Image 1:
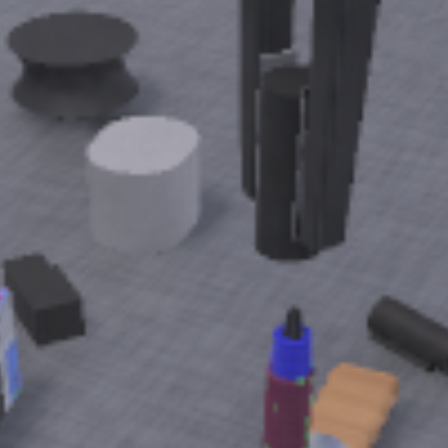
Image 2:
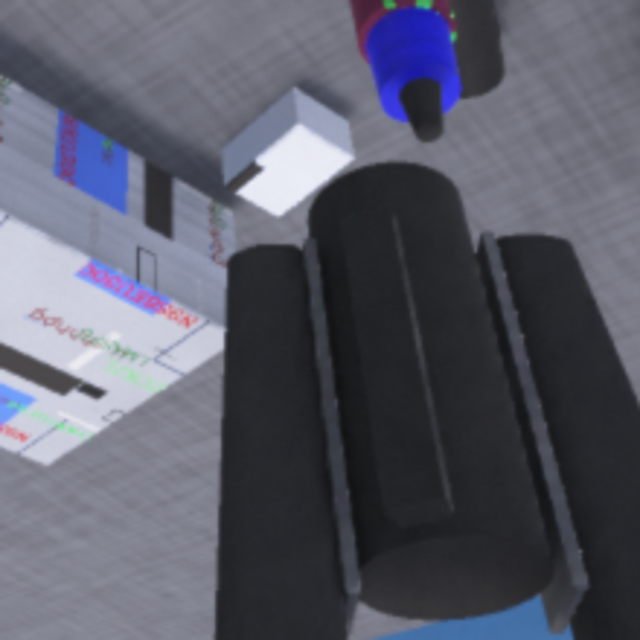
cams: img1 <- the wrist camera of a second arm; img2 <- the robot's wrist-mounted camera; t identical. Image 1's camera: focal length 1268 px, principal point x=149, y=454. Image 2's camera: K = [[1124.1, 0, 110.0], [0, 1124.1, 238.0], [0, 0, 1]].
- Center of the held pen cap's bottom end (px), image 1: x=288, y=245
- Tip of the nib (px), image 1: x=294, y=311
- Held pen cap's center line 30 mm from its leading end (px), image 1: x=296, y=104
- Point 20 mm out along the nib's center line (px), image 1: x=300, y=224
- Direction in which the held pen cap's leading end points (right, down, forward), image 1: [0.02, 0.76, 0.65]
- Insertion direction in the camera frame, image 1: [0.02, 0.76, 0.65]
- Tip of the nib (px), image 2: x=429, y=132
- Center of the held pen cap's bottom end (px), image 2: x=383, y=213
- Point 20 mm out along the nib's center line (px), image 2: x=467, y=294
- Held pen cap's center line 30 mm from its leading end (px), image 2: x=440, y=519
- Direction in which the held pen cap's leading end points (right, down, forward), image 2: [0.02, -0.75, 0.66]
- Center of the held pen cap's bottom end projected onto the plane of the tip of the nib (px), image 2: x=366, y=124
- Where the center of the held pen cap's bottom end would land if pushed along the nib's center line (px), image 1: x=285, y=294

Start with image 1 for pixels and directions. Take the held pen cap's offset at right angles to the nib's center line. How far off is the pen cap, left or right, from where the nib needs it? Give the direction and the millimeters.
2.1 mm left

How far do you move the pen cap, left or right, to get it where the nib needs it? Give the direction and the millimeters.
2.1 mm right

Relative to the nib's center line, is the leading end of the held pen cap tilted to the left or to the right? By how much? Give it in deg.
0°

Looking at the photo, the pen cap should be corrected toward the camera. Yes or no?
Yes

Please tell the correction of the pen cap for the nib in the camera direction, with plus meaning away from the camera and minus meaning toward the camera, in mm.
-5.9 mm

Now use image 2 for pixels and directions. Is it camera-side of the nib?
Yes.

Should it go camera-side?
No.
